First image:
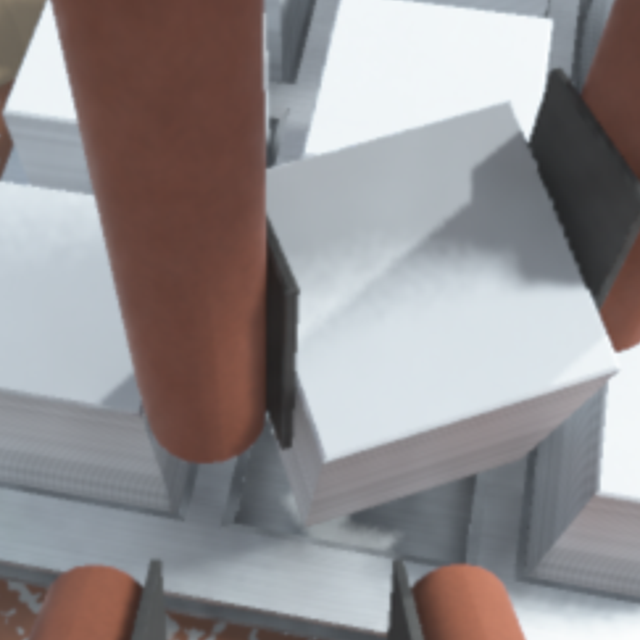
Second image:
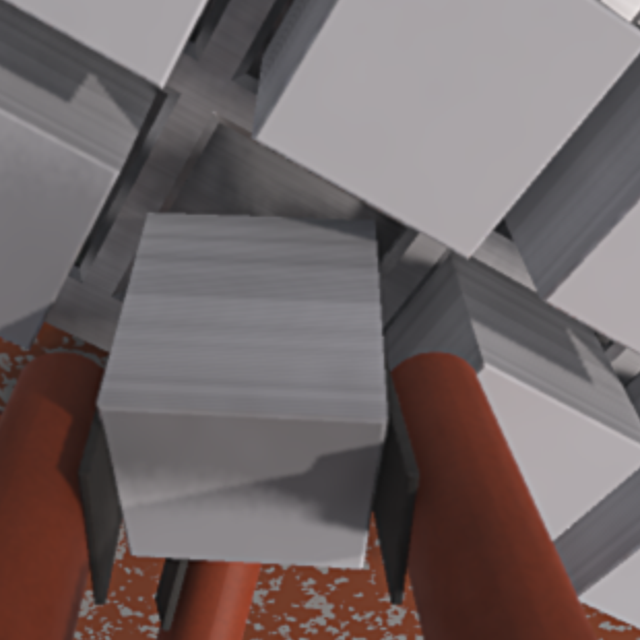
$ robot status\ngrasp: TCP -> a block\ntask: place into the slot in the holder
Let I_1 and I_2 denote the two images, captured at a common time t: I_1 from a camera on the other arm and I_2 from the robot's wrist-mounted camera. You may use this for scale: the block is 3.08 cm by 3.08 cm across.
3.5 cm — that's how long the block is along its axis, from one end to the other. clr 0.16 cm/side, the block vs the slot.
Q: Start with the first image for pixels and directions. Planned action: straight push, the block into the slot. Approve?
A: Not yet. Swing the block's tail end 4° left and 10° to the far side, pivoting on its leading end. Turn it 29° clockwise, as seen from its tail end. Then guide it straight in.

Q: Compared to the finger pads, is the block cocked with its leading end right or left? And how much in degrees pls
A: 4° right

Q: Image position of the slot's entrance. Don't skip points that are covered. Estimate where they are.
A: (367, 436)

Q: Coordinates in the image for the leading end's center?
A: (375, 390)

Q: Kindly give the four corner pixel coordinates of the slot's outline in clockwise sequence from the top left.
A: (278, 323), (494, 357), (466, 562), (232, 520)

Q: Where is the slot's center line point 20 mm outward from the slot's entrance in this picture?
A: (379, 366)

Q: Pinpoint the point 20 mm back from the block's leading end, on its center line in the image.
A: (397, 332)

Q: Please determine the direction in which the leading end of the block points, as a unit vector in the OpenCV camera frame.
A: [-0.02, 0.18, 0.98]

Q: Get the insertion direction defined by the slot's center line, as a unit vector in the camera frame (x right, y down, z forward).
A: [0.02, 0.35, 0.94]

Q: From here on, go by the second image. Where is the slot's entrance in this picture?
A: (261, 264)

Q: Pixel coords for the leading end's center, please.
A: (260, 298)

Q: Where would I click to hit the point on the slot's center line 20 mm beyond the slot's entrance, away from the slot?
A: (255, 334)

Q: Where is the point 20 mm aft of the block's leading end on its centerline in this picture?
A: (251, 400)

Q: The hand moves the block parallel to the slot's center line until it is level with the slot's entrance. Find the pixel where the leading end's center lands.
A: (264, 259)

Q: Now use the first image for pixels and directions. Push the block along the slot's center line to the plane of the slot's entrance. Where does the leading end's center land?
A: (368, 430)

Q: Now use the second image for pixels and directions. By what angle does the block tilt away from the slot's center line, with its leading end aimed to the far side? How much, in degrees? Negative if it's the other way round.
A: -10
